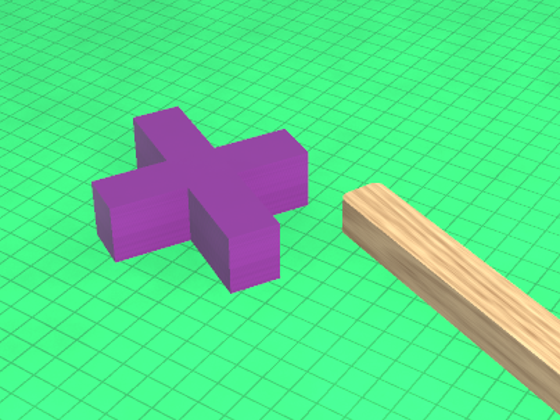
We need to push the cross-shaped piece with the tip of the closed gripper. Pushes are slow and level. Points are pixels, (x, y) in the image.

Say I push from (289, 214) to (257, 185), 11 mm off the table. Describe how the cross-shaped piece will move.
It slides, and turns counterclockwise by about 20° (seen from above).
